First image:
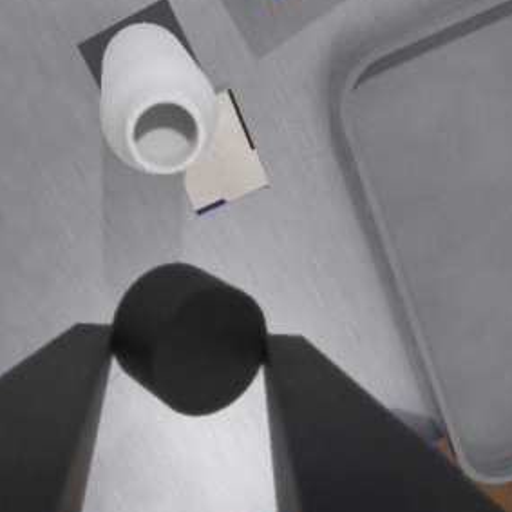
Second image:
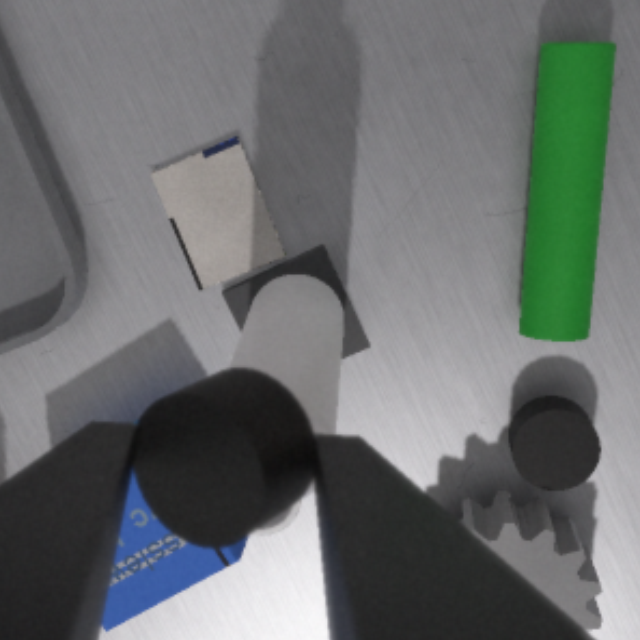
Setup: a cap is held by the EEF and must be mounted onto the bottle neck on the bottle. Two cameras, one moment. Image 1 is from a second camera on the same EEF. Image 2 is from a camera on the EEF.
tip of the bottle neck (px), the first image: (165, 135)
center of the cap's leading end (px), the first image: (166, 323)
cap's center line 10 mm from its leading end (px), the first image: (200, 345)
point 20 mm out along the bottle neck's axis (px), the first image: (173, 158)
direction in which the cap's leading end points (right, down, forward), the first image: [-0.51, -0.31, 0.80]
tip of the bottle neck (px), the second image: (258, 497)
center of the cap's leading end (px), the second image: (251, 440)
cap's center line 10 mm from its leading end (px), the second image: (209, 464)
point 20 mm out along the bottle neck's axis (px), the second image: (245, 554)
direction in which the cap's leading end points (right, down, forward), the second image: [0.58, -0.27, 0.76]
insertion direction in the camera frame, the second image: [0.15, -0.34, 0.93]
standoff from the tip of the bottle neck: 33 mm
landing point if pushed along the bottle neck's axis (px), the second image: (271, 363)
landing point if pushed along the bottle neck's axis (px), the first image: (156, 260)
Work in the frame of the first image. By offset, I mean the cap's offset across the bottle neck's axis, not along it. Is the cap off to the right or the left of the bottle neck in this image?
The left
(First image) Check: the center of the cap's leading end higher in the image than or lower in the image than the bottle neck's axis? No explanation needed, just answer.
lower
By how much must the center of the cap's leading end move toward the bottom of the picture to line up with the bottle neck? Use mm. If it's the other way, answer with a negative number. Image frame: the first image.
-24
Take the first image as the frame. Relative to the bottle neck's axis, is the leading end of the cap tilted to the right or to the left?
left
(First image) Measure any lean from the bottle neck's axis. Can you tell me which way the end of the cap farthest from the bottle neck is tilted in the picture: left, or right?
Right
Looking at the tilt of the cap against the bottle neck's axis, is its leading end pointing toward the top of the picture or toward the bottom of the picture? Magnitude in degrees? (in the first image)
1° up
